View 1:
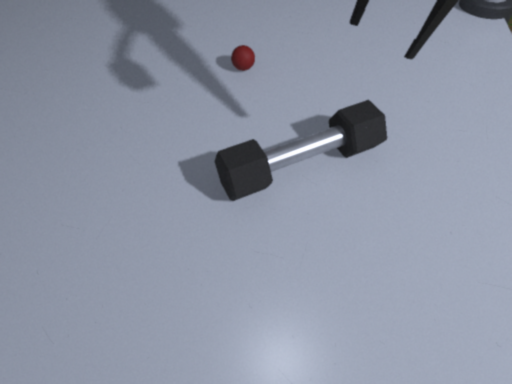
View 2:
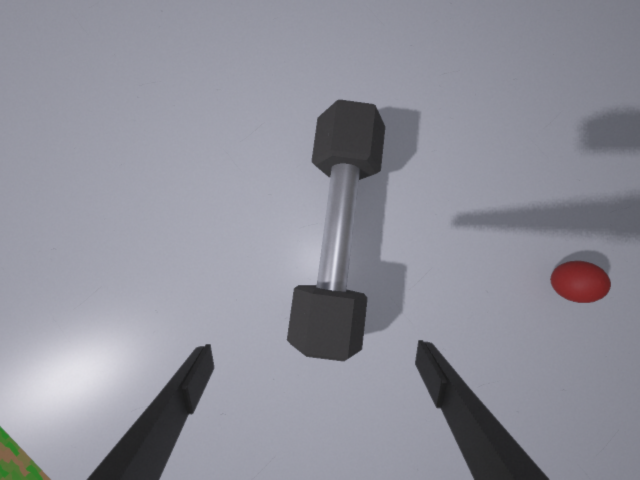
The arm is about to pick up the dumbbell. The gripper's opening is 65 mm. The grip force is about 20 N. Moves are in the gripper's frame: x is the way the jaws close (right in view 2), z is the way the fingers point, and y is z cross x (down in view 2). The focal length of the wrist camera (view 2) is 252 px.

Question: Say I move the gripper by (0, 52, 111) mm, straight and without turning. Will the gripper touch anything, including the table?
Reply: Yes

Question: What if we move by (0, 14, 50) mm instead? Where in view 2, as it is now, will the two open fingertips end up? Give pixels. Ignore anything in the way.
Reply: (253, 304) and (376, 302)

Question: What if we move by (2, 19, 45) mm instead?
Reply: (256, 319) and (382, 317)

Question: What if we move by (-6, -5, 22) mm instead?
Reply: (218, 304) and (382, 301)

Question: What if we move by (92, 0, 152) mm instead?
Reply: (380, 226) and (452, 225)

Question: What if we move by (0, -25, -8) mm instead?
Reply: (187, 300) and (439, 297)

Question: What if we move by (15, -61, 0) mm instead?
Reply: (240, 152) and (504, 151)

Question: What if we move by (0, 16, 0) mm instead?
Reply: (219, 394) and (410, 389)
